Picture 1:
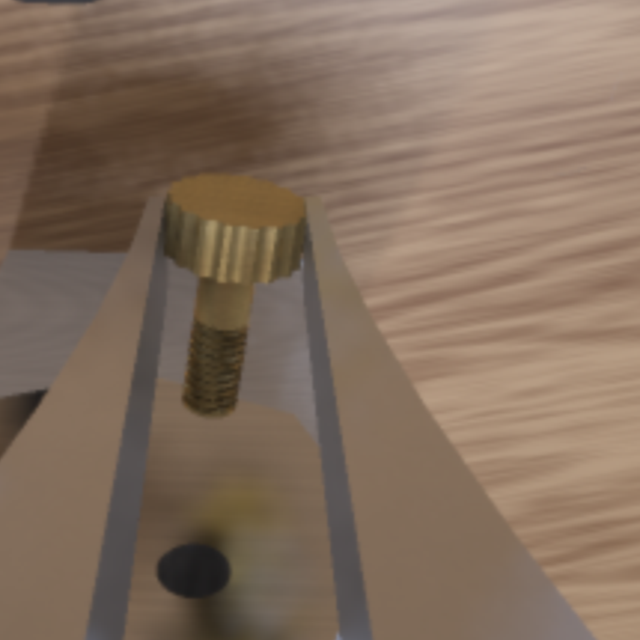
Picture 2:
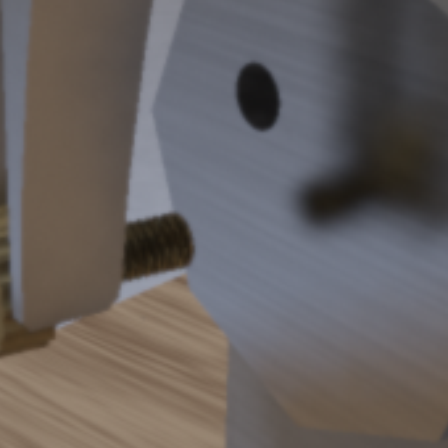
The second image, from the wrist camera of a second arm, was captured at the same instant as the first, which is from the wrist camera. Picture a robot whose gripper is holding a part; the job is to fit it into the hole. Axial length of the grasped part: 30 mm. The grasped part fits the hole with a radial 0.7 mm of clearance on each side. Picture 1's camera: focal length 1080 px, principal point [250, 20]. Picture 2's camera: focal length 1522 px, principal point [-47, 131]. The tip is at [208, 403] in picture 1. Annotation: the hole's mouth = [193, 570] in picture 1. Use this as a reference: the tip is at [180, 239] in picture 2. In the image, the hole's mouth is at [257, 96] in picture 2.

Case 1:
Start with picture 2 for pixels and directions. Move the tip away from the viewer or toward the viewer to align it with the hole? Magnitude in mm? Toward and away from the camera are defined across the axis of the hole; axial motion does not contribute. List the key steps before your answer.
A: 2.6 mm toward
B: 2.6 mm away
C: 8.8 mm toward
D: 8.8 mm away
Picture 2: tip at [180, 239], hole at [257, 96]
Picture 1: tip at [208, 403], hole at [193, 570]
Let g be the gap along the axis, d the offset away from picture 2's camera, and s the offset downward in picture 2
s ≈ 16.4 mm
In picture 2 it looks 13.8 mm out along the axis: 0.8 g + 0.6 d - 0.03 s = 13.8
In picture 1 it looks 1.3 mm across the axis (right is positive): 0.91 d - 0.41 s = 1.3
Solving: g = 11.3 mm, d = 8.8 mm
Answer: C
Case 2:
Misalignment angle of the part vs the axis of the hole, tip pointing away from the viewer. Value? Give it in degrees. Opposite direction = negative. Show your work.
If it were straight, the part would be seen about 57° from end-on
It's seen about 63° from end-on
Its back end leans 63 - 57 = 6° away from the viewer, so its tip points toward the viewer
Answer: -6
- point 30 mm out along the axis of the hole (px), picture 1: [201, 353]
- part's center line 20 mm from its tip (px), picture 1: [228, 270]
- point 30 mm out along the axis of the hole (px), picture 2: [66, 136]
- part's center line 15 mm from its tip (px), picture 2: [81, 262]
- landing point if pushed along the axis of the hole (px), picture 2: [248, 222]
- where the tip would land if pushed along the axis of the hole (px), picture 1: [206, 475]
